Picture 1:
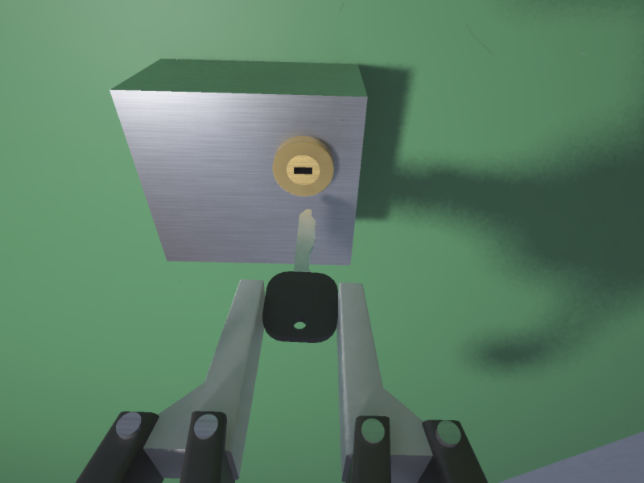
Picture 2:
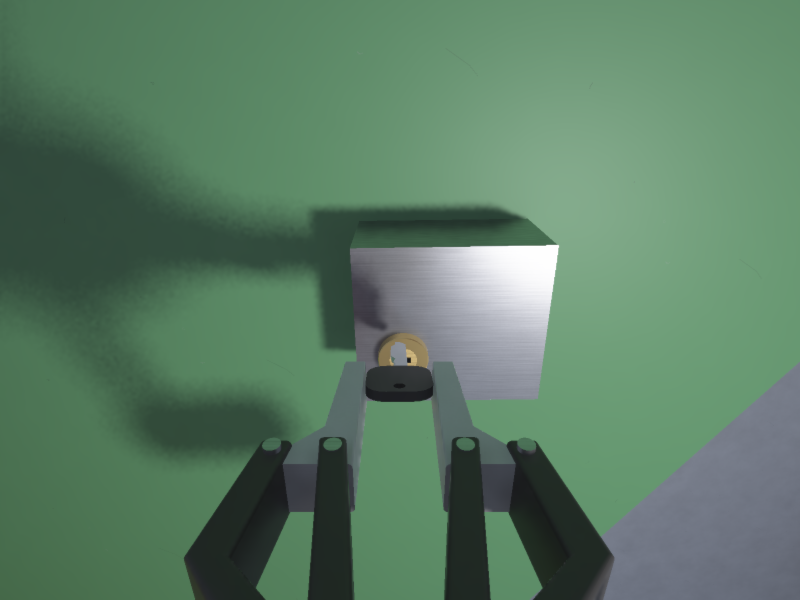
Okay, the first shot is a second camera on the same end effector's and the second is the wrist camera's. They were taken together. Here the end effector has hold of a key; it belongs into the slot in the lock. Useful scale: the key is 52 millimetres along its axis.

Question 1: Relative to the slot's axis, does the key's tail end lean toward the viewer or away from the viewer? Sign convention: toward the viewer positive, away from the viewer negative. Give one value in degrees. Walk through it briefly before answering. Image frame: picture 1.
Tip at (308, 211)
50 mm back along its center line: (299, 334)
If it were straight, that would be at (301, 315)
The difference has a component of 22.1 px away from the viewer
At about 2.23 px/mm, that's 22.1 / 2.23 = 9.9 mm
Its tail end leans asin(9.9 / 50) = 11° that way, so its tip points toward the viewer
Final answer: -11

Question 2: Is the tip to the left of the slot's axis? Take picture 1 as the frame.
no

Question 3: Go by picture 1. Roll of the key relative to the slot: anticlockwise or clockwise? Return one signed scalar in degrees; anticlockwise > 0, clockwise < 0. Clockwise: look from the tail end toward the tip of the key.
-1

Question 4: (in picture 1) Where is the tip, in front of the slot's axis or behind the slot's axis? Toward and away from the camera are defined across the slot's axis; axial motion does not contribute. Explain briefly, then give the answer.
Picture 1: tip at (308, 211), slot at (303, 170)
Picture 2: tip at (397, 344), slot at (403, 360)
Let g be the gap along the axis, d the offset away from picture 1's camera, and s the offset to the right in picture 1
s ≈ 3.4 mm
In picture 1 it looks 15.2 mm out along the axis: 0.47 g + 0.88 d - 0.02 s = 15.2
In picture 2 it looks -6.7 mm out along the axis: 0.53 g - 0.85 d - 0.07 s = -6.7
Solving: g = 8.4 mm, d = 12.9 mm
Final answer: behind
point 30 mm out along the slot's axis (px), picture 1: (298, 215)
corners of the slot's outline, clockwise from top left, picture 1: (293, 166), (312, 167), (312, 174), (294, 173)
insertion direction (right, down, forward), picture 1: [0.01, -0.62, 0.78]
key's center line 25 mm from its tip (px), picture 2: (398, 366)
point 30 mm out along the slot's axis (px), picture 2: (403, 400)
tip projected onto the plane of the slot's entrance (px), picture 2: (397, 335)
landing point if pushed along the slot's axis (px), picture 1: (309, 199)

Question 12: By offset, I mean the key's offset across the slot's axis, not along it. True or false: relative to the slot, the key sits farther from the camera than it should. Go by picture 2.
False

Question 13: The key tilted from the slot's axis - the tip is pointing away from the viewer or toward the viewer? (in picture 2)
away

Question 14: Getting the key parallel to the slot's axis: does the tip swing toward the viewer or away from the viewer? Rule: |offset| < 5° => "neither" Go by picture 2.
toward
